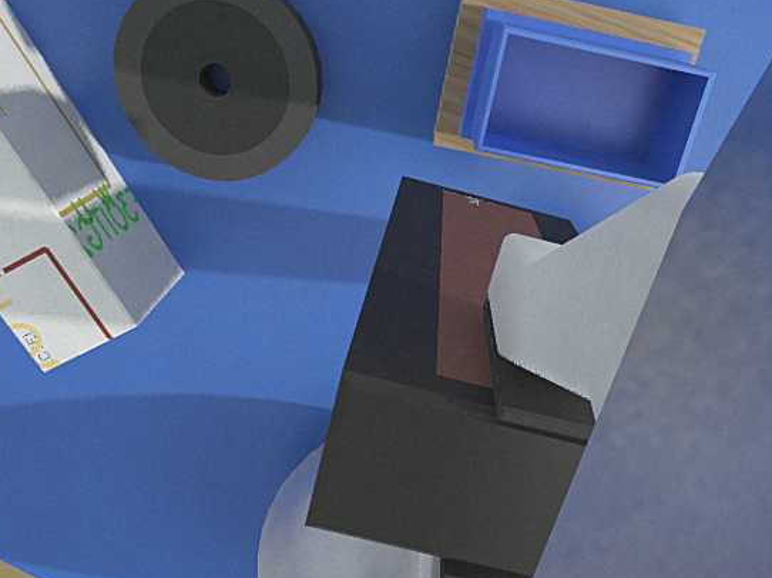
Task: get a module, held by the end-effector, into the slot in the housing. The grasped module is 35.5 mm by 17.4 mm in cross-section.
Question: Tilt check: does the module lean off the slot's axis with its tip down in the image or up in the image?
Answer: Down
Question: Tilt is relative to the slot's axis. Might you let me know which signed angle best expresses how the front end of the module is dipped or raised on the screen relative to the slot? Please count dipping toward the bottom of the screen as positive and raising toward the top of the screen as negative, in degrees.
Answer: +2°
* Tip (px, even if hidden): (474, 236)
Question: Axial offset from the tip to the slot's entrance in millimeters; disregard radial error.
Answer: Can't tell exactly when looking along the axis: about 0 to 10 mm. A side view would settle it.
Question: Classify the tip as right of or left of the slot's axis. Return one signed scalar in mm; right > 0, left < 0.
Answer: -22.6
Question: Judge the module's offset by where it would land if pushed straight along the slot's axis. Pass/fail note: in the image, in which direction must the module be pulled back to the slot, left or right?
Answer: Right
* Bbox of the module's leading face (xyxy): [389, 181, 562, 289]
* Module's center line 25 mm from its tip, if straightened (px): (480, 276)
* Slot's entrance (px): (593, 112)
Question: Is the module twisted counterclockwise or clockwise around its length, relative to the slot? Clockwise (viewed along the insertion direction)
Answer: Clockwise
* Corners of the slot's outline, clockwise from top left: (508, 33), (709, 77), (672, 185), (482, 145)
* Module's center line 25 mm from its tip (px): (479, 271)
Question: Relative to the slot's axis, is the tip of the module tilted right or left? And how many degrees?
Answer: 1° right
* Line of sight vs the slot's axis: 13°
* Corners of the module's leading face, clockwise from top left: (406, 181), (562, 222), (540, 289), (389, 250)
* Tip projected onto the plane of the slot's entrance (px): (474, 235)
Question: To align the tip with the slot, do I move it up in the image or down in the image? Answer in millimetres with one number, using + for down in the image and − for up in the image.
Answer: -25.3
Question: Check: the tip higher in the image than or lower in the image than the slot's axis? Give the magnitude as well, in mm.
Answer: 25.3 mm lower
